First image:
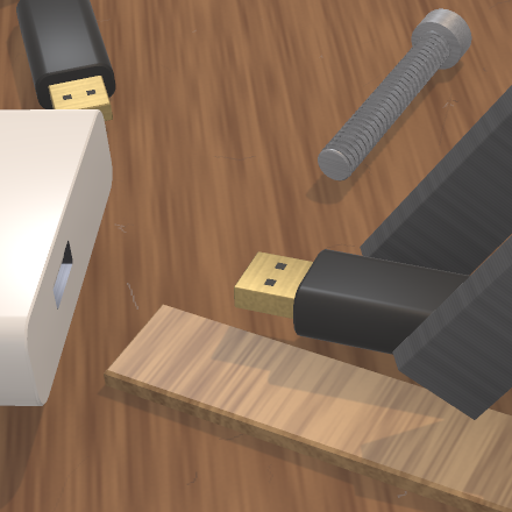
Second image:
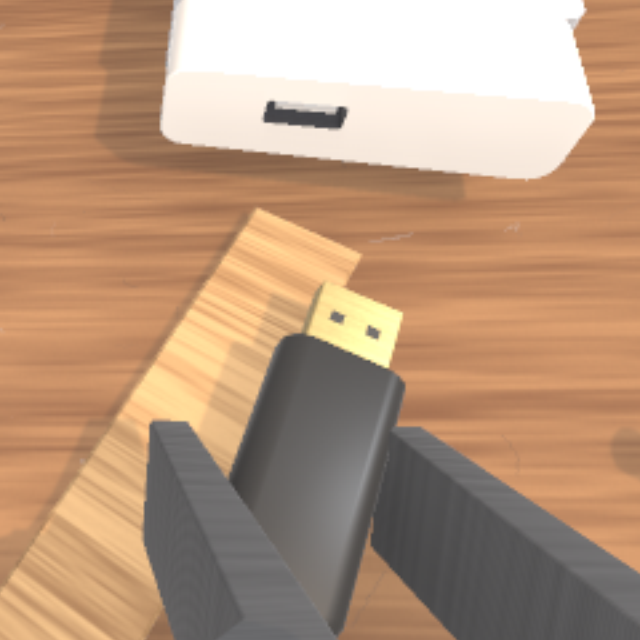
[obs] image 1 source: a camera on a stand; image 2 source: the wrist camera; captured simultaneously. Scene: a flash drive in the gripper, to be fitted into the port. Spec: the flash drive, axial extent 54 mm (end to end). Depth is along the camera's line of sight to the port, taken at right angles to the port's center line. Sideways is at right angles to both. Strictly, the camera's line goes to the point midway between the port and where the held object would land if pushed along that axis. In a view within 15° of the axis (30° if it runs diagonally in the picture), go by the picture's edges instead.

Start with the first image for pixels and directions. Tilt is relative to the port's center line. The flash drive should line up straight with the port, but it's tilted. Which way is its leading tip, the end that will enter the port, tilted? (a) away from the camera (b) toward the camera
a

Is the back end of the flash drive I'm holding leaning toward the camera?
Yes.

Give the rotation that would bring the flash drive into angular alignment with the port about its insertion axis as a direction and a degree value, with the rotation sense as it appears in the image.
anticlockwise 7 deg

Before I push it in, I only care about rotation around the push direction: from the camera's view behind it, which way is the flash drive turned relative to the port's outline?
Clockwise

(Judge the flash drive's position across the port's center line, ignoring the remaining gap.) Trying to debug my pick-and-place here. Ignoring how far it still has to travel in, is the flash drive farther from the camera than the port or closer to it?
Farther

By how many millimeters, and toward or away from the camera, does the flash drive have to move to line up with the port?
14.0 mm toward the camera.

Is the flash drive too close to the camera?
No.

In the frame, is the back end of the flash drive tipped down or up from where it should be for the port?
down

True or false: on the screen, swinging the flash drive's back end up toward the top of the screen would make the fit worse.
False

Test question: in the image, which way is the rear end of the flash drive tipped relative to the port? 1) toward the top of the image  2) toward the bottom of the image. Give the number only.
2

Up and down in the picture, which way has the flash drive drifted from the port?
Down

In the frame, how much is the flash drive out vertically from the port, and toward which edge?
0.7 mm, toward the bottom edge

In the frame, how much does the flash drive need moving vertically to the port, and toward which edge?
0.7 mm, toward the top edge
